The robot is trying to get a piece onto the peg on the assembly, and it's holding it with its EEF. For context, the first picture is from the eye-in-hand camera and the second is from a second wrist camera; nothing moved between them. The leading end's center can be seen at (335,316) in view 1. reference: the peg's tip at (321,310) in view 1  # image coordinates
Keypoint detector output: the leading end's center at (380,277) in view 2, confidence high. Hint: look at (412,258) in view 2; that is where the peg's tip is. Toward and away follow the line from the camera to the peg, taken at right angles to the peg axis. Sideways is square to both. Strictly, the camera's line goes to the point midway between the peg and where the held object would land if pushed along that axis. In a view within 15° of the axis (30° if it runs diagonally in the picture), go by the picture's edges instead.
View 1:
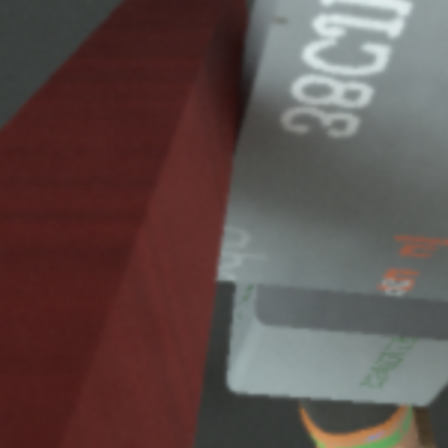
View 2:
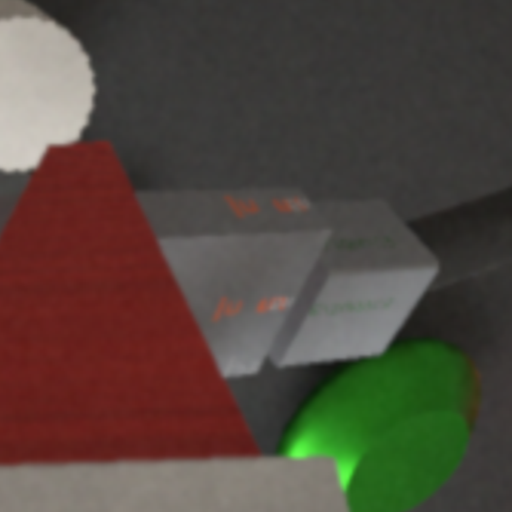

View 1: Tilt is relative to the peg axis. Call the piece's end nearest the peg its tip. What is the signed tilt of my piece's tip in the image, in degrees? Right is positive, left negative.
-16°
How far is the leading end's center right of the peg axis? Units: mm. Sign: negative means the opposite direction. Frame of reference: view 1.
1.1
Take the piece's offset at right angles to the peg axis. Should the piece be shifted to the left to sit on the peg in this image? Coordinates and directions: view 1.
Yes
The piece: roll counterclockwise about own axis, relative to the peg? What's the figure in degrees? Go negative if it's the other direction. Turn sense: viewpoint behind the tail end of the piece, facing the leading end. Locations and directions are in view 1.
-13
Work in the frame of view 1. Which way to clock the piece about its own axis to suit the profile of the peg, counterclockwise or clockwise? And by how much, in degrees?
Counterclockwise, 13 degrees
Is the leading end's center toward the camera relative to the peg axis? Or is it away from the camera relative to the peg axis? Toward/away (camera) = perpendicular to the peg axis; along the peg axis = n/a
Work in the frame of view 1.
Toward
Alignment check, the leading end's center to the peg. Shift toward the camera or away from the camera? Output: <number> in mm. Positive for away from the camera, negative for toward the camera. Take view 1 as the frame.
3.9
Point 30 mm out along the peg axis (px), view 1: (282,206)
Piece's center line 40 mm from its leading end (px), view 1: (441,132)
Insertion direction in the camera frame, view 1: [0.00, 0.48, 0.88]
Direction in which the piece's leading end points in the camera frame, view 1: [-0.28, 0.51, 0.82]
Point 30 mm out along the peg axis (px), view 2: (249,314)
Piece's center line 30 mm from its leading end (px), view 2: (214,290)
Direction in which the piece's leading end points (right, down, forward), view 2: [0.93, -0.08, 0.36]
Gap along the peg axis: 9.0 mm
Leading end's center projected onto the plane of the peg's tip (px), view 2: (429,260)
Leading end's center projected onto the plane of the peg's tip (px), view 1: (344,341)
